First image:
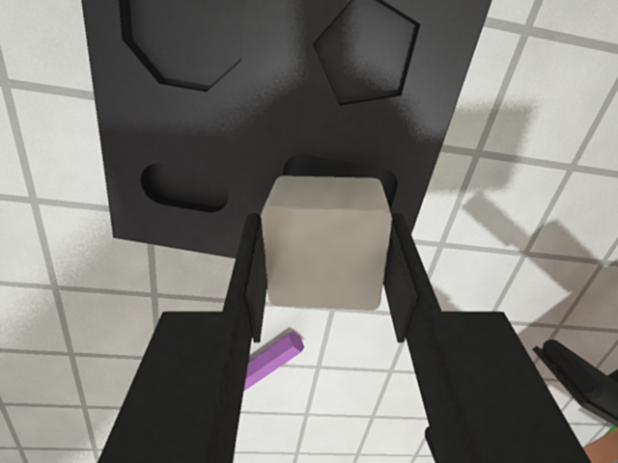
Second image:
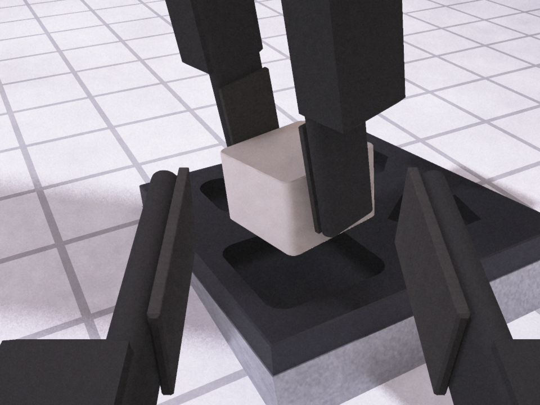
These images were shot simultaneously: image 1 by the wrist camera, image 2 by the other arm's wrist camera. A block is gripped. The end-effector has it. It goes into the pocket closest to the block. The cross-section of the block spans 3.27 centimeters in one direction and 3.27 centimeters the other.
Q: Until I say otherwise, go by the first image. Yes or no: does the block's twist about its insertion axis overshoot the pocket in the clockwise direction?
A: No
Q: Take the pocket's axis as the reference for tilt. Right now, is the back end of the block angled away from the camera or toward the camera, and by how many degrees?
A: Away from the camera, 2 degrees
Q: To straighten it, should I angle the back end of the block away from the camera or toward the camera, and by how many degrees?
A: Toward the camera, 2 degrees
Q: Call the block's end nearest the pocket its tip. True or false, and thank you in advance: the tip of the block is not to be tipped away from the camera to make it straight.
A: False
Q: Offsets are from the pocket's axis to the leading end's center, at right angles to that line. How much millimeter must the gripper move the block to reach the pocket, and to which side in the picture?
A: 2.1 mm to the right
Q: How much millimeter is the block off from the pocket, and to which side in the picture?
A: 2.1 mm to the left
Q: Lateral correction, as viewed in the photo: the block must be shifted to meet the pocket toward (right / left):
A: Right
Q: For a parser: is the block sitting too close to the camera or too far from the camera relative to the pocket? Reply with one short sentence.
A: It is too close to the camera.
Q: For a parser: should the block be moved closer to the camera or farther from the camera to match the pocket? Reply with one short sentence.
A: It should be moved farther from the camera.
